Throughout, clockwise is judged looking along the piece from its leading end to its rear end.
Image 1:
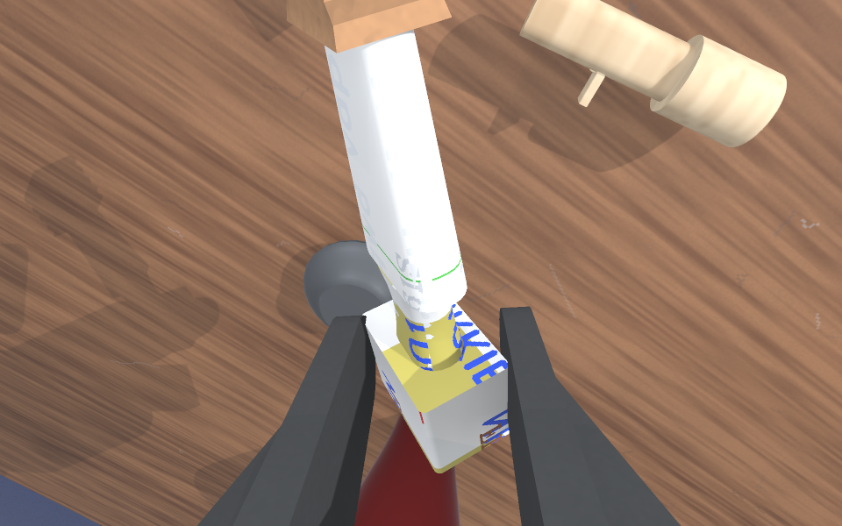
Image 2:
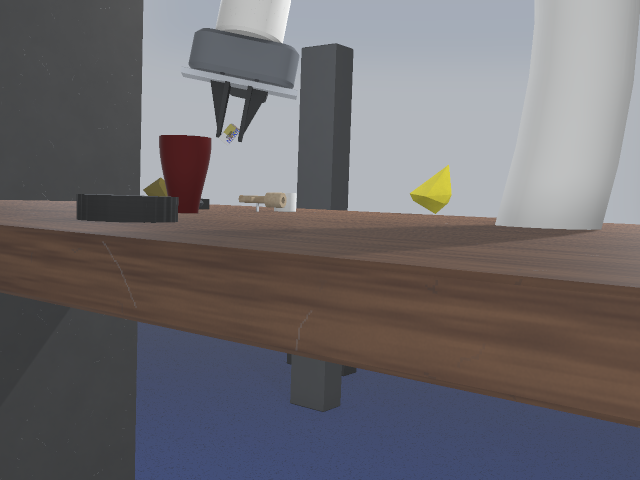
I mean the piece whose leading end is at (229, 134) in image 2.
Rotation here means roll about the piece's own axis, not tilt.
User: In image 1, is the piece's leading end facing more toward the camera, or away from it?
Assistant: Away
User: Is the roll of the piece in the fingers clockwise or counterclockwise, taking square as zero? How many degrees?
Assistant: Clockwise, 29°
